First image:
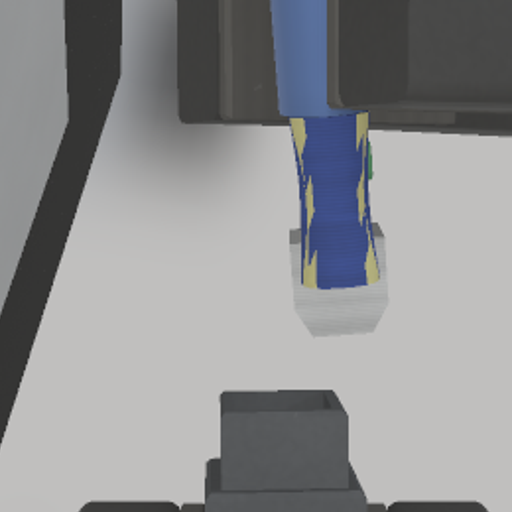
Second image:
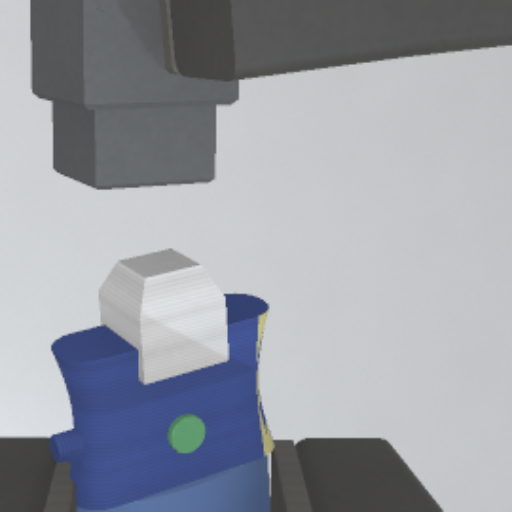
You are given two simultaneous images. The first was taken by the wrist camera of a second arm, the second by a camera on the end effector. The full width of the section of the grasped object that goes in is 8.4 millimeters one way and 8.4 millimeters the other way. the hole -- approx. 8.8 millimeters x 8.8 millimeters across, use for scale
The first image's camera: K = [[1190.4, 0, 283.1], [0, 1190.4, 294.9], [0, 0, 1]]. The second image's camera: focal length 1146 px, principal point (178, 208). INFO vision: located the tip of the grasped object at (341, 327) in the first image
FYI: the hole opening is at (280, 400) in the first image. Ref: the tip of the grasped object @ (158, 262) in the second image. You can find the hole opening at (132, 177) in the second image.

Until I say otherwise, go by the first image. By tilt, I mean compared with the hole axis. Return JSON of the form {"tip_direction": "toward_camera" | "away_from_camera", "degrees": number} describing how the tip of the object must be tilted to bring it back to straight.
{"tip_direction": "toward_camera", "degrees": 7}
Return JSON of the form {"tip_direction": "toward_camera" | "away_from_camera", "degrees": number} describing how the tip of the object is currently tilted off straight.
{"tip_direction": "away_from_camera", "degrees": 7}
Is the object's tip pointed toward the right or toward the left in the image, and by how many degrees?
Toward the right, 4°
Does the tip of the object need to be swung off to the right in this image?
No.
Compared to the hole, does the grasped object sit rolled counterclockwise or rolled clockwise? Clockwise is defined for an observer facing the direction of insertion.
Clockwise
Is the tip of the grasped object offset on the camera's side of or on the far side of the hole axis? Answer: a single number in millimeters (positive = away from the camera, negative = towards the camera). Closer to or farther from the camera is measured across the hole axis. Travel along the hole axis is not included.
+0.3
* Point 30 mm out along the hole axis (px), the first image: (278, 77)
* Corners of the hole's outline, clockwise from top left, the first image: (233, 392), (323, 391), (332, 408), (234, 410)
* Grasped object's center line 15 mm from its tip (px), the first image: (330, 168)
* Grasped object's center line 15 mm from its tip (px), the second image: (169, 415)
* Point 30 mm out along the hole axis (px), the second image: (133, 484)
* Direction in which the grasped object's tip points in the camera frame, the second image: [-0.06, -0.95, -0.29]
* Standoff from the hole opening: 6.8 mm
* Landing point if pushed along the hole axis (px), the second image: (158, 186)
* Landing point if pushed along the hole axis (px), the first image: (341, 399)
